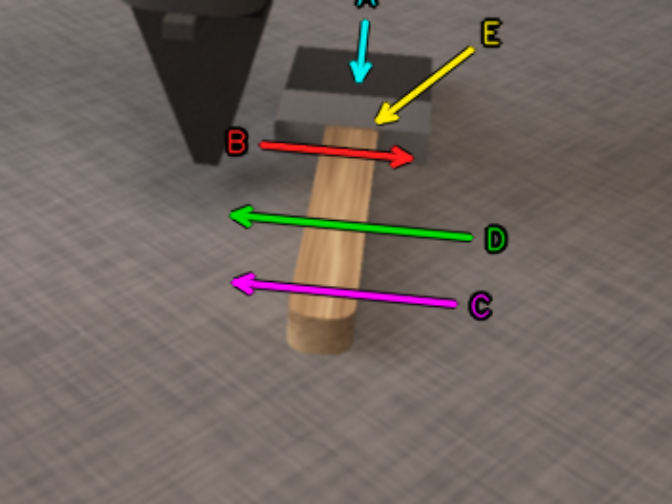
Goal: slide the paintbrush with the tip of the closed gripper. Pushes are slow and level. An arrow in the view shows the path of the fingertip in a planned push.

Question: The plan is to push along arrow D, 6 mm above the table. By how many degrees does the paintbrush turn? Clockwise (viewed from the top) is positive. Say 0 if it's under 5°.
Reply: 27
